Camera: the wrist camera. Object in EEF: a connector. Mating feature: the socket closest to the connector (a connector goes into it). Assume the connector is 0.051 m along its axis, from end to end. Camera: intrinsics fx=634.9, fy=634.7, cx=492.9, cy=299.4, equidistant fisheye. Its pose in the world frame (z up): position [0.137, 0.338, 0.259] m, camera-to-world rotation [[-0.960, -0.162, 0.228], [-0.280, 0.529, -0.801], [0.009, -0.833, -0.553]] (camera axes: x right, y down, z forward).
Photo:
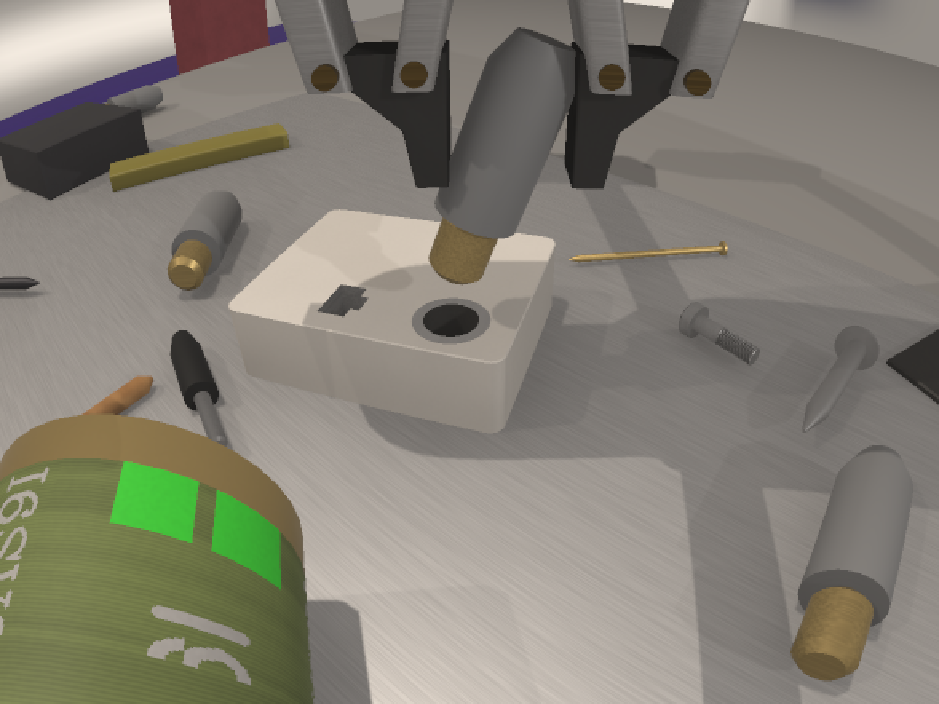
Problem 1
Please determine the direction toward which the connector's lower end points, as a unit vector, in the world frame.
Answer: [0.32, 0.11, -0.94]

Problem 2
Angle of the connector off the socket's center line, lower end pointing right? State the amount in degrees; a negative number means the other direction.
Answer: -20

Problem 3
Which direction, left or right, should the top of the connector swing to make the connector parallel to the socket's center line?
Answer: left

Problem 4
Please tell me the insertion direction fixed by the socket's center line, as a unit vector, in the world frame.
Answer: [0.00, 0.00, -1.00]

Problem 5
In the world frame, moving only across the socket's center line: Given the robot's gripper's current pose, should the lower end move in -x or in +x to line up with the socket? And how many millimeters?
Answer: 0.6 mm +x

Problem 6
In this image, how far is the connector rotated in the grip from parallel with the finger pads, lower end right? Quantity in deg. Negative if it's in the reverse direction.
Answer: -20

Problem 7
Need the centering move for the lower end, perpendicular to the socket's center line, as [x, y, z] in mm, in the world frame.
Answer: [0.6, 0.6, 0.0]
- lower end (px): [453, 272]
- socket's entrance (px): [451, 319]
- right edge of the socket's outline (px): [479, 318]
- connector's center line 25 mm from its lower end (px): [495, 165]
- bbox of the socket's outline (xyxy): [422, 304, 479, 336]
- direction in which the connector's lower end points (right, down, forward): [-0.35, 0.79, 0.51]
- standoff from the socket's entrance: 11.7 mm
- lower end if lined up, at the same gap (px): [449, 273]
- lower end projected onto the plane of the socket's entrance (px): [454, 318]
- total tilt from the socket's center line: 20°
